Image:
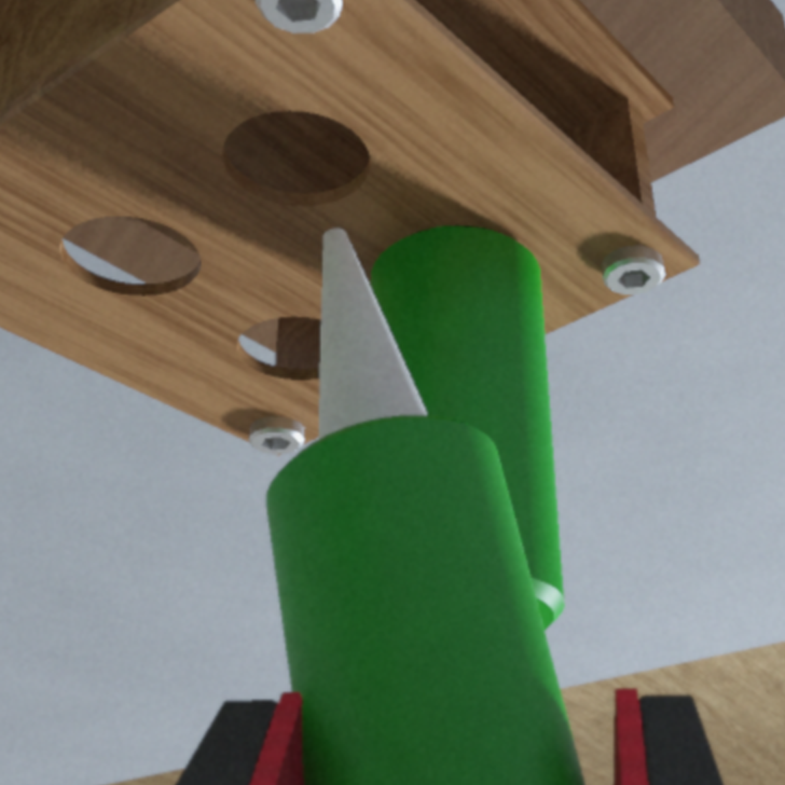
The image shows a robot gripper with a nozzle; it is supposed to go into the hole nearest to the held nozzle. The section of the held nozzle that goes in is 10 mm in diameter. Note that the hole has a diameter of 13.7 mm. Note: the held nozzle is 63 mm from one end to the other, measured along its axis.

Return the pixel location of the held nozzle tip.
[334, 235]
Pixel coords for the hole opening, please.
[297, 160]
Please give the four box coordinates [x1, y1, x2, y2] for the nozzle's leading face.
[323, 228, 346, 242]
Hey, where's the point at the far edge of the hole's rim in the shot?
[295, 205]
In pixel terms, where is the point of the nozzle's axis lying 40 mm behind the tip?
[421, 667]
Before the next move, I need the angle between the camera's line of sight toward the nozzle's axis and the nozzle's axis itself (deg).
51°
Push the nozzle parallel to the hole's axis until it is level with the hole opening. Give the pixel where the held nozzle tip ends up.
[338, 153]
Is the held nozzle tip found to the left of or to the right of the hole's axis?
right
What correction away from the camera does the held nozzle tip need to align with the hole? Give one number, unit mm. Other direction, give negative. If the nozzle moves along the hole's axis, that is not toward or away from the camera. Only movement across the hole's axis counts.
+1.4
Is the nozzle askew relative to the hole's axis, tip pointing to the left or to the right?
left
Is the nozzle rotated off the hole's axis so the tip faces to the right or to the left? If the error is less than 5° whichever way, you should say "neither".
left
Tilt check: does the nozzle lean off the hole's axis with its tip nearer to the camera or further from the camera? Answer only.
further
